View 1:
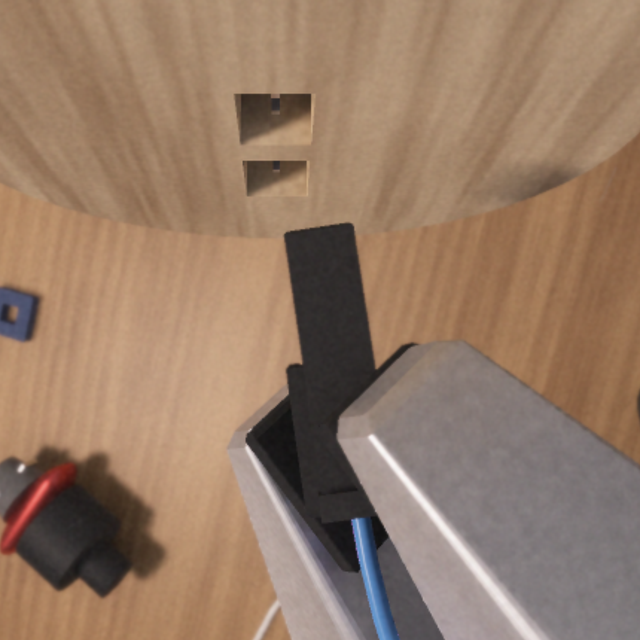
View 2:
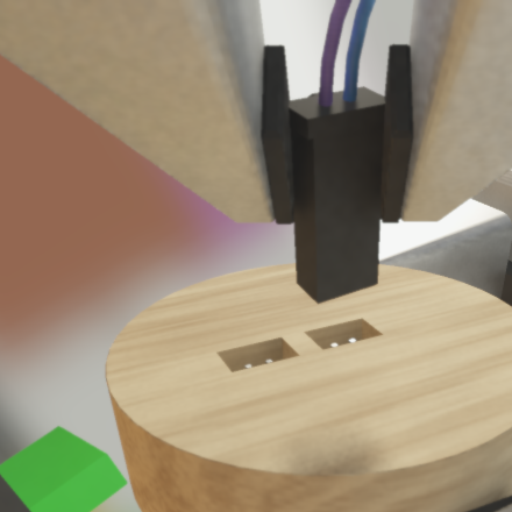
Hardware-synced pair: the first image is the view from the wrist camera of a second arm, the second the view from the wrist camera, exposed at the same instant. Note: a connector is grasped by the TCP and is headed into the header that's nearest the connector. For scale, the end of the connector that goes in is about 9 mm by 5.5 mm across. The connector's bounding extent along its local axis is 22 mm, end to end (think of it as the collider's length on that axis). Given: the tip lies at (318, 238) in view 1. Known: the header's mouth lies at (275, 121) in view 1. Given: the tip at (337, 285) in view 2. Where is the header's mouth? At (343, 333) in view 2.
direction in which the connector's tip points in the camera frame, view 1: [-0.14, -0.98, 0.12]
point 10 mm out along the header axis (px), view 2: (343, 266)
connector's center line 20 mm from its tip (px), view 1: (354, 479)
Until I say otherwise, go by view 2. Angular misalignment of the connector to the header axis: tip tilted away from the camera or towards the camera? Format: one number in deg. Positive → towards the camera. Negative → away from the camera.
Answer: -9
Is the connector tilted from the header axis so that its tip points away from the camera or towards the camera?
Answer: away
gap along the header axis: 9.1 mm
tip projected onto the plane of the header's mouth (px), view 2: (337, 348)
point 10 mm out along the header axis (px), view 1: (275, 239)
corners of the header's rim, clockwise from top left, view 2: (303, 331), (362, 318), (383, 334), (322, 349)
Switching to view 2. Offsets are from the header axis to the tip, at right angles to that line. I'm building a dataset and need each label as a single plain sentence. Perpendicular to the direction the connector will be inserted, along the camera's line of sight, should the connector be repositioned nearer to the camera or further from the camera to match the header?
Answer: It should be repositioned further from the camera.
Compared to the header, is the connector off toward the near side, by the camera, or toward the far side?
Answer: Toward the near side, 4.5 mm.
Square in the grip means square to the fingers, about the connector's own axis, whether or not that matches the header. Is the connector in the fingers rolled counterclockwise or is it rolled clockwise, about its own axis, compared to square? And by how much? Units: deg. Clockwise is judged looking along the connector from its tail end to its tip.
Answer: counterclockwise, 31 degrees
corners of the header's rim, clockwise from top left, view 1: (233, 93), (315, 93), (311, 145), (240, 145)
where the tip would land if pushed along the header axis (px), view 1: (317, 135)
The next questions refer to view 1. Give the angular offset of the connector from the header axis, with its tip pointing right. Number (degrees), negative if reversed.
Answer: -8
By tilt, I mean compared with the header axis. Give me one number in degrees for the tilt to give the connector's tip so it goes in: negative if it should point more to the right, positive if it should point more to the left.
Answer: -8°
